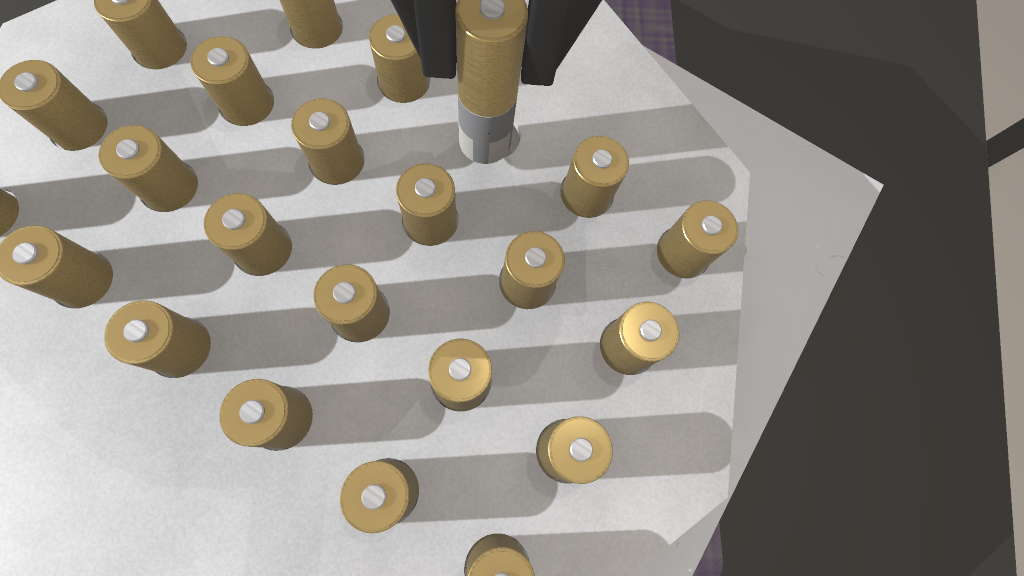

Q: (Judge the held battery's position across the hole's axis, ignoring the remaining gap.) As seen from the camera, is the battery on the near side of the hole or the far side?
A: near
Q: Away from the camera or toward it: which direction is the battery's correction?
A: Away from the camera.
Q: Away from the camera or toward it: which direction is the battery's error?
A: Toward the camera.
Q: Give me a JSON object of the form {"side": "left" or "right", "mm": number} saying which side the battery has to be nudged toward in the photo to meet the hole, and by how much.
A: {"side": "right", "mm": 2.3}
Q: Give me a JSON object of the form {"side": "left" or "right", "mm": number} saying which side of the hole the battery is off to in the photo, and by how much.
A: {"side": "left", "mm": 2.3}
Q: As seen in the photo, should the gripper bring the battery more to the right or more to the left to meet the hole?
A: It should bring it more to the right.
